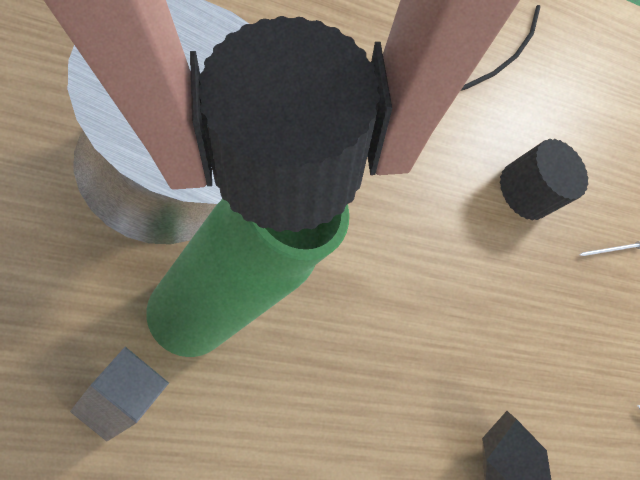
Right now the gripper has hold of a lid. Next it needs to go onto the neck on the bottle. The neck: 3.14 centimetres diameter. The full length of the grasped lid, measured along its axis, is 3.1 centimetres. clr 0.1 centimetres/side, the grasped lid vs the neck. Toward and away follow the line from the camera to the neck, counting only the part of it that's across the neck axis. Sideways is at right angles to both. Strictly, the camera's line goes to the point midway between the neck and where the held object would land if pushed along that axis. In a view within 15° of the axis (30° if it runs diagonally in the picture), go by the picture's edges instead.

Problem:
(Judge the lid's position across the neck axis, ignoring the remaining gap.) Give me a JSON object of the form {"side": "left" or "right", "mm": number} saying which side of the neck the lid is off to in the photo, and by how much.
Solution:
{"side": "left", "mm": 9}
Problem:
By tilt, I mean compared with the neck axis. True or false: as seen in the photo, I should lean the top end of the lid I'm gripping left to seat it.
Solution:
False
